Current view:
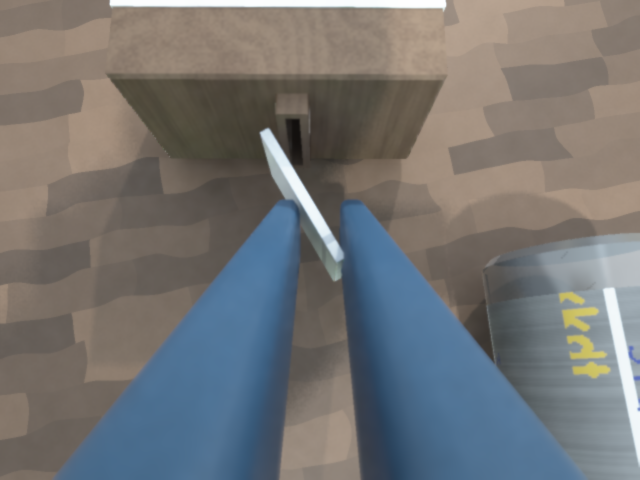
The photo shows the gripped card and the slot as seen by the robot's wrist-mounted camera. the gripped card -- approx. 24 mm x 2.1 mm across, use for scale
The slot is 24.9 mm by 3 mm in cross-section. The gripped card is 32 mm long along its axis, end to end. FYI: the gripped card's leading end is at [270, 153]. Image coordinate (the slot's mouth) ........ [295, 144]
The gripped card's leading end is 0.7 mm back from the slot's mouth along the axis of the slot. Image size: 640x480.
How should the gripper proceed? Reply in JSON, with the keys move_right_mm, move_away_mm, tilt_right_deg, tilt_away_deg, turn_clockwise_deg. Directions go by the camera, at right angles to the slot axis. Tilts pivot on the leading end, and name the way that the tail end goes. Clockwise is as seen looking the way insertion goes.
{"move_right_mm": 5.7, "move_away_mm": -3.9, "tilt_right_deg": -30, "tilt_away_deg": 4, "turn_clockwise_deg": 0}
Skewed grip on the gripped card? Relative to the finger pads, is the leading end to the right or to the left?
Left
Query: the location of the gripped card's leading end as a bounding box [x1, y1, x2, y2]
[259, 127, 278, 175]
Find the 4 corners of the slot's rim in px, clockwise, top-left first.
[284, 118], [299, 118], [303, 165], [291, 165]
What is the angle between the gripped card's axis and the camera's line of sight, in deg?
66.0 degrees
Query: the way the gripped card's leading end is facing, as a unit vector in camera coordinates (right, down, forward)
[-0.50, -0.84, 0.21]
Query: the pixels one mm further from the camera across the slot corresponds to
1.9
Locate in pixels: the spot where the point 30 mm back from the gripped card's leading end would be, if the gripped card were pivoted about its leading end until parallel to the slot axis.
[266, 281]
